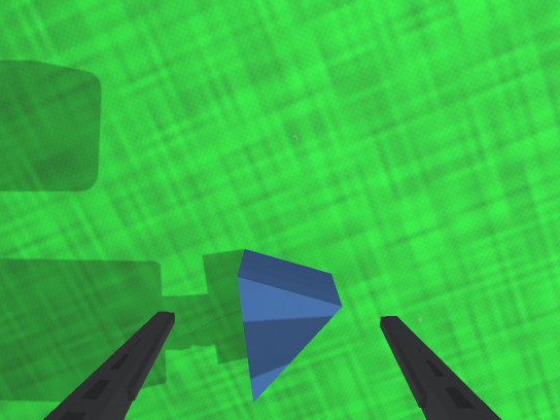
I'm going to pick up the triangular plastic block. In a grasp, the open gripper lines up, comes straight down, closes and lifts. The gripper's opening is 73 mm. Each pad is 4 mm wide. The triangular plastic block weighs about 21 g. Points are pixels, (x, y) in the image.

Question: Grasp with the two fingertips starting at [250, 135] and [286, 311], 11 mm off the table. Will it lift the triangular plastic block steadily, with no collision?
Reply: No
